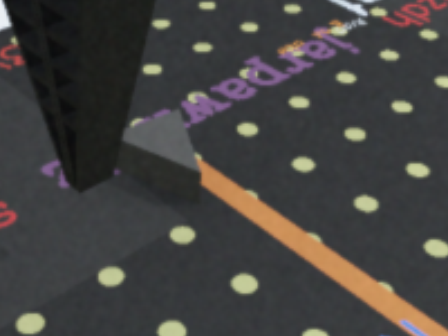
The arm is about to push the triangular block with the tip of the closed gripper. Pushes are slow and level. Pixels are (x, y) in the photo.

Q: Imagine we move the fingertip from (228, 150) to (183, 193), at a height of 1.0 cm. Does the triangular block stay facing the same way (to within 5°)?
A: No.
